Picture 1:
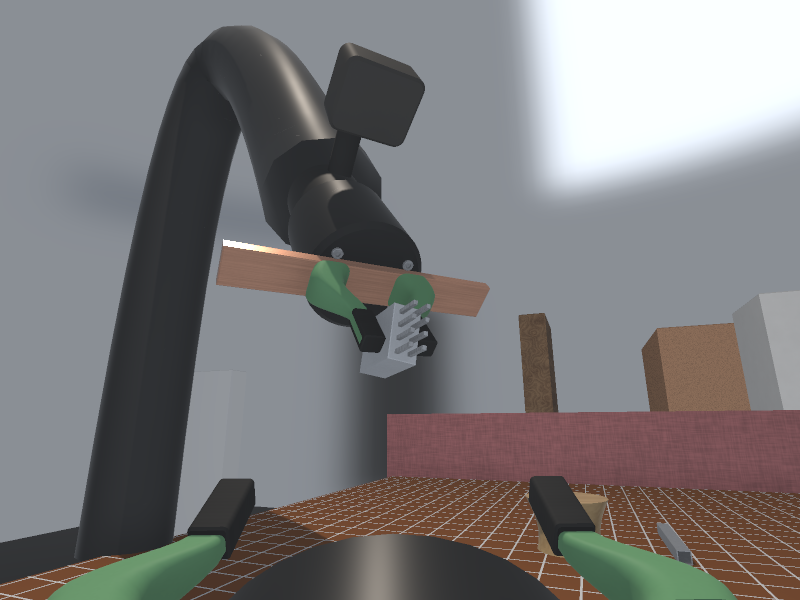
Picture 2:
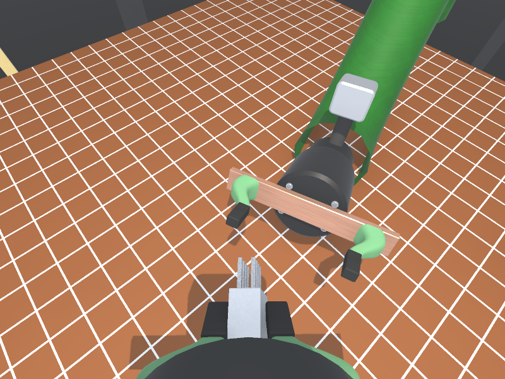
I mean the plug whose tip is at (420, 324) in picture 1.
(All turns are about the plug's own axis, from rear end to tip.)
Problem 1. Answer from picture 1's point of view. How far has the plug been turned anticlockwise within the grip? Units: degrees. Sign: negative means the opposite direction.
-10
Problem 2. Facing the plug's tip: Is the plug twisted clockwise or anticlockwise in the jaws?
Clockwise
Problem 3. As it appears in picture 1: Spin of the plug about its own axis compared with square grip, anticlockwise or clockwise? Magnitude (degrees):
10° clockwise
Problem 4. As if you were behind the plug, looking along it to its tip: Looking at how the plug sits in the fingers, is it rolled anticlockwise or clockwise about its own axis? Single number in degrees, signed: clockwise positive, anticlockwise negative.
-10
